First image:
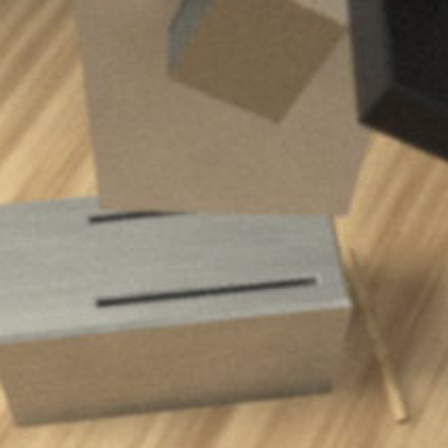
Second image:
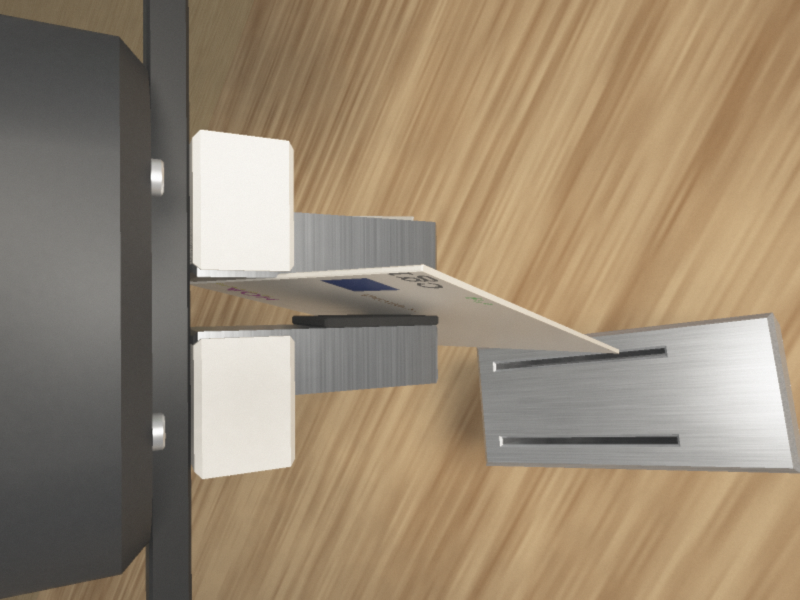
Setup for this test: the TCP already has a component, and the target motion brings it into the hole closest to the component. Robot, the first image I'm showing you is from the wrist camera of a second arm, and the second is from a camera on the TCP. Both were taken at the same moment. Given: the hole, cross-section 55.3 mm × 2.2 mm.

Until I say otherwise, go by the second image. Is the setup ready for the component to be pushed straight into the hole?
Not yet. Swing the component's tail end 5° down in the image, pivoting on its tip. Turn it 8° counterclockwise, as seen from its tail end. Shift the component 2.3 mm down in the image and 3.3 mm toward the camera. Then push it straight in.
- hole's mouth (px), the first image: (208, 290)
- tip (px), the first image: (223, 212)
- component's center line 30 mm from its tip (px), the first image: (230, 125)
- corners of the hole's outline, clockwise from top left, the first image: (97, 298), (316, 275), (318, 282), (98, 305)
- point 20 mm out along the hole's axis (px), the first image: (208, 242)
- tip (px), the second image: (518, 347)
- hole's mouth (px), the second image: (572, 359)
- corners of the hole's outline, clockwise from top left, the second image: (495, 363), (663, 347), (664, 355), (495, 369)
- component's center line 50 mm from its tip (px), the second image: (414, 316)
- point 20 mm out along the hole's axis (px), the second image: (549, 358)
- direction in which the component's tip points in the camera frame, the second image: [0.60, 0.20, 0.77]
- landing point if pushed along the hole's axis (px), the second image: (562, 351)
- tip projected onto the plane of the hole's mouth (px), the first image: (221, 298)

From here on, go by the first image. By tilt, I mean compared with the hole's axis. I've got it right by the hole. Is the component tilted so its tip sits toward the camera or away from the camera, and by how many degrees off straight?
Tip away from the camera, 5°

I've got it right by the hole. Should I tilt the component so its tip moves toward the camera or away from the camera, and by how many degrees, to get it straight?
Tip toward the camera, 5°
